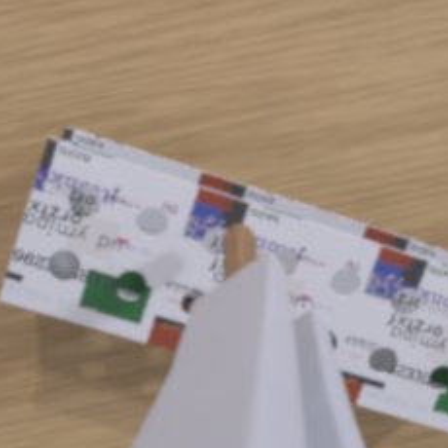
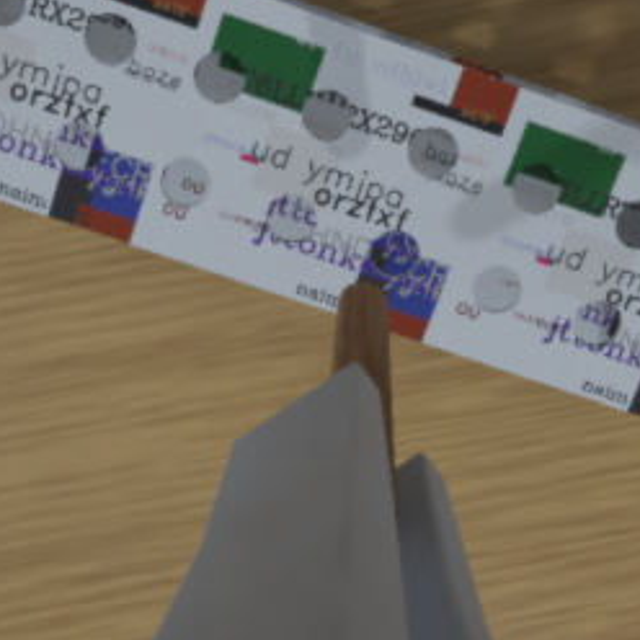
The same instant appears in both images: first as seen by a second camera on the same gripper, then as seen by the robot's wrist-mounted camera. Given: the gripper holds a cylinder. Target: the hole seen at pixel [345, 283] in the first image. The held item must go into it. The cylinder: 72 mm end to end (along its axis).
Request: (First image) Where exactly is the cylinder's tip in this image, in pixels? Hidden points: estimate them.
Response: [239, 238]
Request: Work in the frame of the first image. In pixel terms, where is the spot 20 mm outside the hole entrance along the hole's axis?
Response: [358, 310]
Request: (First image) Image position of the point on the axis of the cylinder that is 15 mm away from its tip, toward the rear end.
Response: [241, 256]
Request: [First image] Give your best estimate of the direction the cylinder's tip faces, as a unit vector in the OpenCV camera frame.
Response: [-0.08, -0.17, 0.98]
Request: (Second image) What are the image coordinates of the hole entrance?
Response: [185, 182]
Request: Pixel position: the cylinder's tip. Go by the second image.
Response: [362, 304]
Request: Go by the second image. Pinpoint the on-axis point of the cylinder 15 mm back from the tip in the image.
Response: [361, 335]
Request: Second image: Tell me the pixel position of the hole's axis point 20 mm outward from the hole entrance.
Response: [165, 208]
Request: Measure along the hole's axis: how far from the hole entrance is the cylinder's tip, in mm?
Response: 13 mm
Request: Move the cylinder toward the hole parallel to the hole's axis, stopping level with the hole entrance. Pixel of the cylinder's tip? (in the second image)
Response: [362, 282]
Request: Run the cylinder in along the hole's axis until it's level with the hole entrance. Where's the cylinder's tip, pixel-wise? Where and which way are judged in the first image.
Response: [238, 225]
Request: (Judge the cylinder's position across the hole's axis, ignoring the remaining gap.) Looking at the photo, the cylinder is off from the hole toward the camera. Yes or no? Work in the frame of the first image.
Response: Yes
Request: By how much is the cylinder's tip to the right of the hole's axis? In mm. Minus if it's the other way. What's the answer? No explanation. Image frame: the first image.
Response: -24
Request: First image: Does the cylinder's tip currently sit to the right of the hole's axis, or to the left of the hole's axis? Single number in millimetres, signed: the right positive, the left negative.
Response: -24
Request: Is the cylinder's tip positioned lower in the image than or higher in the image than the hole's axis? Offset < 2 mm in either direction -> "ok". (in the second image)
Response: lower
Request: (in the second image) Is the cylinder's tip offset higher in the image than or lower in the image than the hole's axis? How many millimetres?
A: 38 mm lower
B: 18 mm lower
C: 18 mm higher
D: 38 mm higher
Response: B
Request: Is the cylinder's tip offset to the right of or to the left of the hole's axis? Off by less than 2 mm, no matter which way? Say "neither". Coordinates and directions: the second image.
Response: right
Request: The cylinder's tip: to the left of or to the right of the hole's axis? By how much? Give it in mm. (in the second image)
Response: 30 mm right
